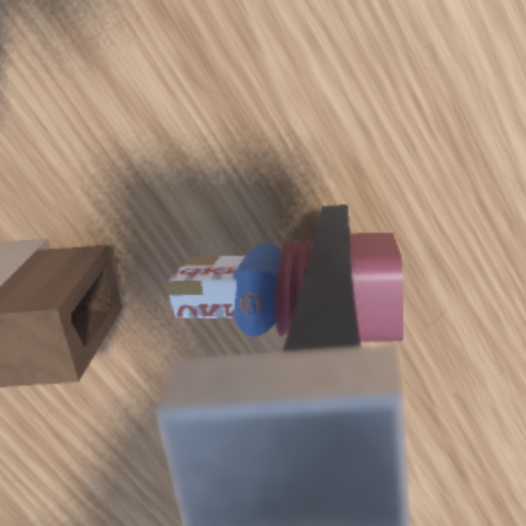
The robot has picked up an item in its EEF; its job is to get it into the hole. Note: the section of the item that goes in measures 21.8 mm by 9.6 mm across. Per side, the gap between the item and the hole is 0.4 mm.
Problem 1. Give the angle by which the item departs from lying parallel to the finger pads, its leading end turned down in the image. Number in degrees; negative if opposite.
-3

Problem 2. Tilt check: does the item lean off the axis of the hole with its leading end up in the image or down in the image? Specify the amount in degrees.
3° up

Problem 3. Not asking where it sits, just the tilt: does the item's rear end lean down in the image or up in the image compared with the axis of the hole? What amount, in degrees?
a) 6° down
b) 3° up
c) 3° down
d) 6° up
c

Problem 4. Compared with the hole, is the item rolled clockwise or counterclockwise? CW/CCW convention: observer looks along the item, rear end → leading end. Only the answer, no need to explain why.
clockwise

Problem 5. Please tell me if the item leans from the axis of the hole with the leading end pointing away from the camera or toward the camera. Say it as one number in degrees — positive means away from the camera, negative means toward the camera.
-2

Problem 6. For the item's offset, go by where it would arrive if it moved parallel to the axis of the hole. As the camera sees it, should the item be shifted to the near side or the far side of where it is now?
the far side

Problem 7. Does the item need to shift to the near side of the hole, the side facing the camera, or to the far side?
far

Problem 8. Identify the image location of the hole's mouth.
(94, 308)

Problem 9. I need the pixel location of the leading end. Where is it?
(181, 287)

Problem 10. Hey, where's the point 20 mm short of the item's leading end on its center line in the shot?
(269, 285)

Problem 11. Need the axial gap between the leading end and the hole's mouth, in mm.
21.2

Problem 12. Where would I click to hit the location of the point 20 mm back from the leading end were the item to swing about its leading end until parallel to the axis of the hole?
(268, 281)

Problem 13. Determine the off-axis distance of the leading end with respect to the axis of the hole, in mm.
3.8
